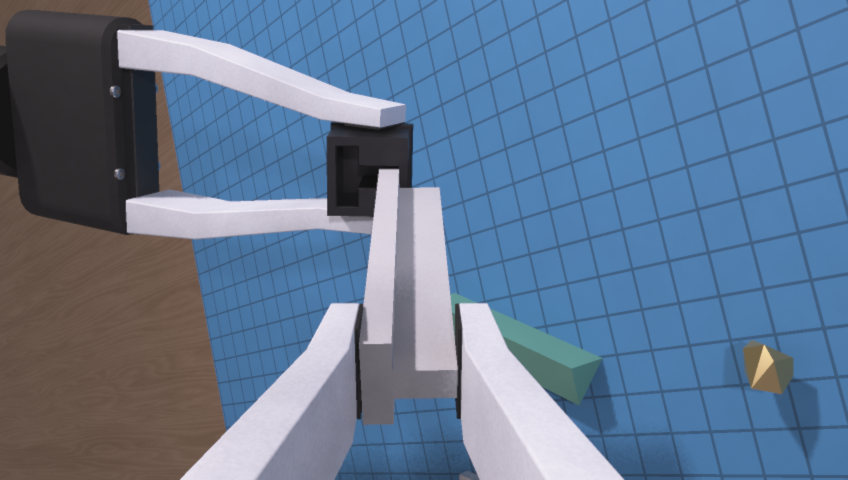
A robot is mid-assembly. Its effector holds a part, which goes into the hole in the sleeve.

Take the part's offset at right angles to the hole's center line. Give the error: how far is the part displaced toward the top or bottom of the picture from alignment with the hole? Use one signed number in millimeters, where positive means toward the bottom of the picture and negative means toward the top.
+6 mm
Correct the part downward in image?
No
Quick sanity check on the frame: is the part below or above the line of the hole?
Below
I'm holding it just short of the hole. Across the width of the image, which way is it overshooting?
To the right.
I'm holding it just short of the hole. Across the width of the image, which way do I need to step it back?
To the left.
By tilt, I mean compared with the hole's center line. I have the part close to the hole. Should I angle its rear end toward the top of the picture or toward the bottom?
Top
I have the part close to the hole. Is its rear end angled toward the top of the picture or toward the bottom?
Bottom
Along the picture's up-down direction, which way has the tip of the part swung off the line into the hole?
Upward
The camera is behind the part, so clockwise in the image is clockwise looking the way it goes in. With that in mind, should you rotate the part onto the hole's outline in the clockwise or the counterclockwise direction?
Rotate it in the clockwise direction.
